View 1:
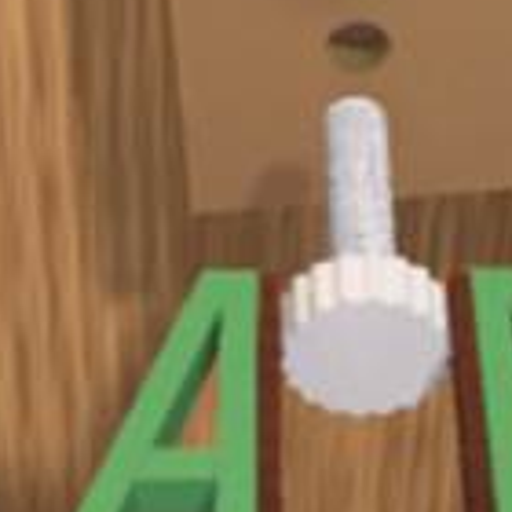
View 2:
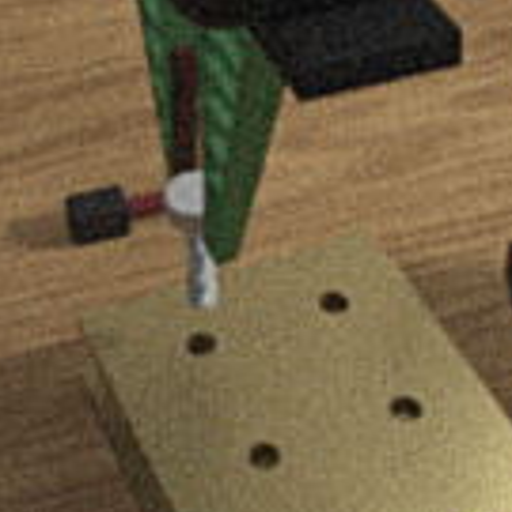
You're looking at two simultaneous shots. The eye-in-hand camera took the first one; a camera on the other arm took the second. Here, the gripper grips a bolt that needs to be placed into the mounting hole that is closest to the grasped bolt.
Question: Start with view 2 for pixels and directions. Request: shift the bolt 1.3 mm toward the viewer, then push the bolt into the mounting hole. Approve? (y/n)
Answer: No. Swing the bolt's tail end 3 degrees toward the viewer, pivoting on its tip. Then make that move, and guide it straight in.
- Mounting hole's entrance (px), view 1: (357, 47)
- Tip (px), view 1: (354, 119)
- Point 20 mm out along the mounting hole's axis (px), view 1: (381, 227)
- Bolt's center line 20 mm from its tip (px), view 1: (364, 316)
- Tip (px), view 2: (202, 300)
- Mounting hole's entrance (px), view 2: (200, 344)
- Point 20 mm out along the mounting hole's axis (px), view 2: (200, 260)
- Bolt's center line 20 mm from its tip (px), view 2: (200, 211)
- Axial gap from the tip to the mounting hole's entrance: 9.3 mm
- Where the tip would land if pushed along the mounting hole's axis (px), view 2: (202, 338)
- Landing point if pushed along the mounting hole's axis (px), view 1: (344, 41)
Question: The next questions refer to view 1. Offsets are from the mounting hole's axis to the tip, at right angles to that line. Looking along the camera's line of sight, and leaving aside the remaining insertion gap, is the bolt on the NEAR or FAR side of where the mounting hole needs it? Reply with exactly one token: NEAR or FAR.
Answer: NEAR
